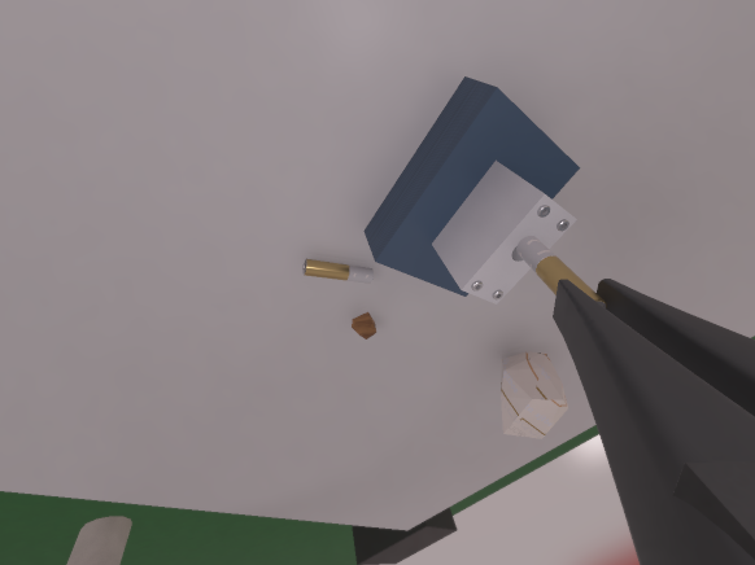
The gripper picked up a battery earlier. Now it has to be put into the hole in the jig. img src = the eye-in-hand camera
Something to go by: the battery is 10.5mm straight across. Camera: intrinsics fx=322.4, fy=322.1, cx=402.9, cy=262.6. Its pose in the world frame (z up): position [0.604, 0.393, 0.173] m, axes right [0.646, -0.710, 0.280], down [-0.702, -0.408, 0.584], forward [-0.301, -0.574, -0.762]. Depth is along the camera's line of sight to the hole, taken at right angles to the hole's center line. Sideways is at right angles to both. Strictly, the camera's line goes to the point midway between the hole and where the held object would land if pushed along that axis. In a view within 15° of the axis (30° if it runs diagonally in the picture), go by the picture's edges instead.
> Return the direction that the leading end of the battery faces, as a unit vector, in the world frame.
[0.02, -0.10, -0.99]
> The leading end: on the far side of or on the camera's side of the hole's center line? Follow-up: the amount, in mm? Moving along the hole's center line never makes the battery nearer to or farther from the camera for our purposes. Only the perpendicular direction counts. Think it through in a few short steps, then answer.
Leading end at (527,245), hole at (523,251)
Gap along the axis ≈ 1.1 mm
Pushed straight in, it lands at (525,244)
Its miss has a component of 3.6 px towards the camera
Scale that way ≈ 1.45 px/mm
Offset = 3.6 / 1.45 = 2.5 mm
Answer: Camera's side, 2.5 mm
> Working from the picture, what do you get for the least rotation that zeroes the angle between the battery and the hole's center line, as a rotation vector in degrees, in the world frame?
[6, 1, 0]
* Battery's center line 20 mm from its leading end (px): (552,271)
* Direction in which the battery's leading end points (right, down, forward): [-0.19, -0.55, 0.81]
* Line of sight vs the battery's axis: 44 degrees
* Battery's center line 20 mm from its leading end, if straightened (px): (555,272)
